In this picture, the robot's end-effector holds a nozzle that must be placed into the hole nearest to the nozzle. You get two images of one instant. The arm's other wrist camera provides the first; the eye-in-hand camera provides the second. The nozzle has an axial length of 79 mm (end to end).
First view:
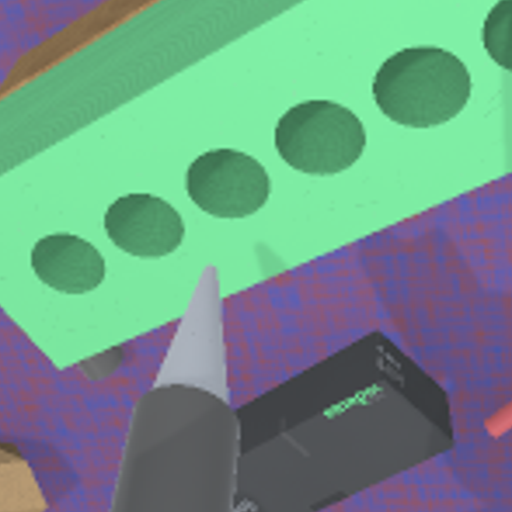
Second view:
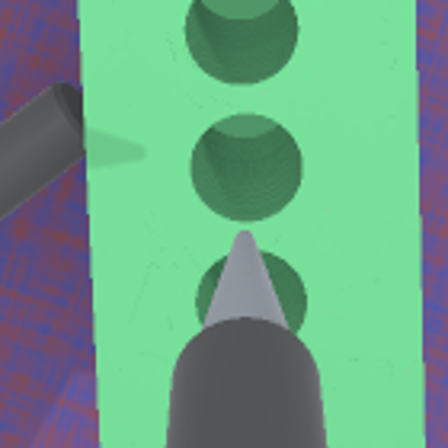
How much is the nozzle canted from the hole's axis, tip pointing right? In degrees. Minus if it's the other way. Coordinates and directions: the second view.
0
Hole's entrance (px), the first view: (227, 184)
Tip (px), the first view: (210, 270)
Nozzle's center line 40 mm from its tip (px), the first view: (175, 485)
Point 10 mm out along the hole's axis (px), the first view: (221, 218)
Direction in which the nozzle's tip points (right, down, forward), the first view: [0.19, -0.47, 0.86]
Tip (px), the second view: (244, 239)
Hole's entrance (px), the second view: (246, 168)
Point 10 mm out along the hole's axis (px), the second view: (247, 200)
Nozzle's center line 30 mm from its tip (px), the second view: (245, 384)
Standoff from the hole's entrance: 23 mm
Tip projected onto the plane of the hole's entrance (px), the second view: (242, 161)
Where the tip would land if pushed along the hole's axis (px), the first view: (224, 188)
